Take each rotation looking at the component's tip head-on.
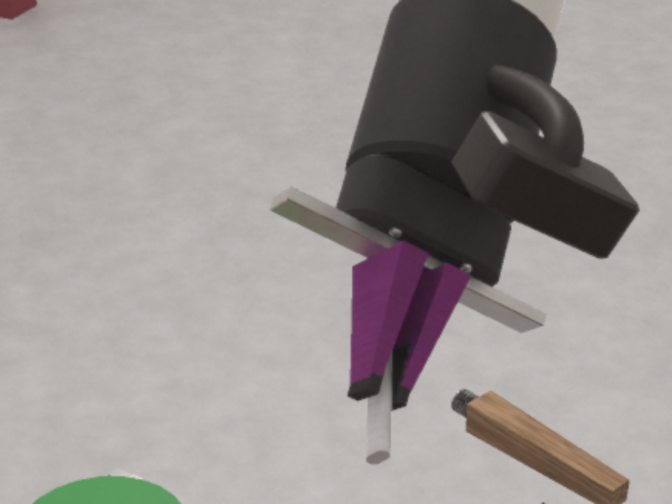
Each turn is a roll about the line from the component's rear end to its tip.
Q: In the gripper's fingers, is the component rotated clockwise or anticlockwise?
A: Clockwise
